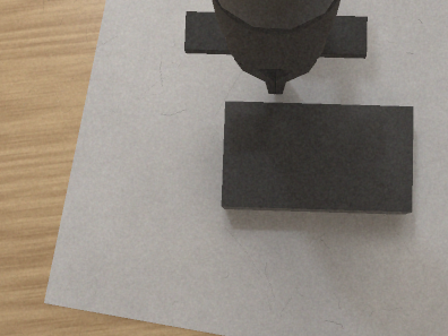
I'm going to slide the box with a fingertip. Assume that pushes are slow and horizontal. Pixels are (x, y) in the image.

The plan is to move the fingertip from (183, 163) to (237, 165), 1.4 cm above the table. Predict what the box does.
It slides along with almost no turn.
